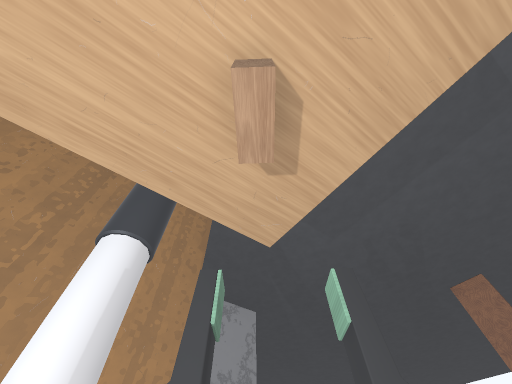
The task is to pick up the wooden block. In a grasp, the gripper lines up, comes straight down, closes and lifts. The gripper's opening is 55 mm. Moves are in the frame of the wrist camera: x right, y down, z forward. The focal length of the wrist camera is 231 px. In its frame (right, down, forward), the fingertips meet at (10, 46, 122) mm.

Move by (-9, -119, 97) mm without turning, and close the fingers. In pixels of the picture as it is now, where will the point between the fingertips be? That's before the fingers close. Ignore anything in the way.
(257, 114)

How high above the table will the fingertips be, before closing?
46 mm

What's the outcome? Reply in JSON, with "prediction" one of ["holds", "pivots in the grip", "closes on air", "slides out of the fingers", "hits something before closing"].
{"prediction": "holds"}

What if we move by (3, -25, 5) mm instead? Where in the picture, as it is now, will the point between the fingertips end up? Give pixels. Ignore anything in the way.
(280, 229)

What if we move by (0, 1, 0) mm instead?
(275, 281)
